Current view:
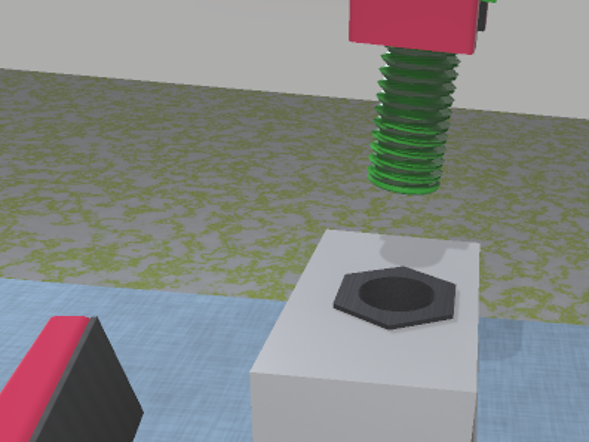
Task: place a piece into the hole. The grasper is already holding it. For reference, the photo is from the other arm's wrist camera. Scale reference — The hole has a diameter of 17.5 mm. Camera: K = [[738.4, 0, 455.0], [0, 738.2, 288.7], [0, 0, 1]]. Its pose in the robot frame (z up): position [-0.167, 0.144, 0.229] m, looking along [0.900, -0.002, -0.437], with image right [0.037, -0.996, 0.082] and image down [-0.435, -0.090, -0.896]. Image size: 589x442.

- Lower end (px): (403, 182)
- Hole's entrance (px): (397, 293)
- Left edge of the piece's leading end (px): (369, 177)
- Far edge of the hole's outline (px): (397, 276)
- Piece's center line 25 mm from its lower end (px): (420, 62)
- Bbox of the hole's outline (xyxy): [358, 276, 435, 311]
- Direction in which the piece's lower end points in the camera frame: [-0.16, 0.89, 0.43]
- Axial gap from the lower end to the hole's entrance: 25.7 mm
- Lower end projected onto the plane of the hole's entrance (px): (397, 291)
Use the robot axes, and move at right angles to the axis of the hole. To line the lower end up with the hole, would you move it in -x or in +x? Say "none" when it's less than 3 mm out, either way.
none
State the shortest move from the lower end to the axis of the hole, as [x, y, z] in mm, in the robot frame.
[-1.0, 0.0, 0.0]
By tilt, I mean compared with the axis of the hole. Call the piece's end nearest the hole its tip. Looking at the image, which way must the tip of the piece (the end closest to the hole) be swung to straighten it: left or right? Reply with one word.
right
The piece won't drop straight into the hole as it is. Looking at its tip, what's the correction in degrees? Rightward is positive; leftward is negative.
+5°
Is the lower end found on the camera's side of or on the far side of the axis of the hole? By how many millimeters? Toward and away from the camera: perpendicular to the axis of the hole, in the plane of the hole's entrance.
Far side, 0.9 mm
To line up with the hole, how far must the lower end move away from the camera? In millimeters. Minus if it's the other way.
-0.9
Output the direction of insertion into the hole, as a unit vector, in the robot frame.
[0.00, 0.00, -1.00]
